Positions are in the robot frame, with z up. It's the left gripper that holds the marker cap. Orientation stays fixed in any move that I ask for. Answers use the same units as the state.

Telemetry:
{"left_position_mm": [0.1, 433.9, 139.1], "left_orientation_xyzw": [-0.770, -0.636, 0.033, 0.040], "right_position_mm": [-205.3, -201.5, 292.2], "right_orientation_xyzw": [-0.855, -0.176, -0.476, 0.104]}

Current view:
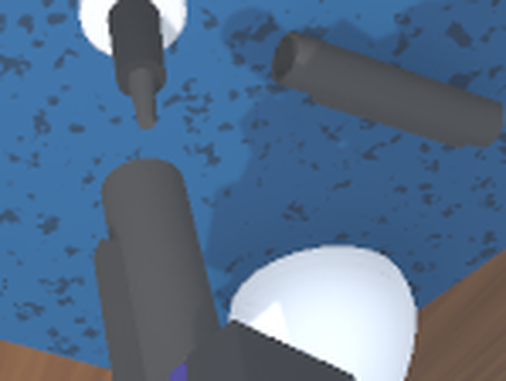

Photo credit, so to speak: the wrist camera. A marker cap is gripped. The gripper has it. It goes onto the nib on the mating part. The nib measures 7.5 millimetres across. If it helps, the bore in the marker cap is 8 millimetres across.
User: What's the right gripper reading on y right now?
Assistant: -201.5 mm
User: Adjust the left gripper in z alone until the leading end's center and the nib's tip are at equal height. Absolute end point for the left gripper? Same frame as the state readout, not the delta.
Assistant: [0.1, 433.9, 132.4]
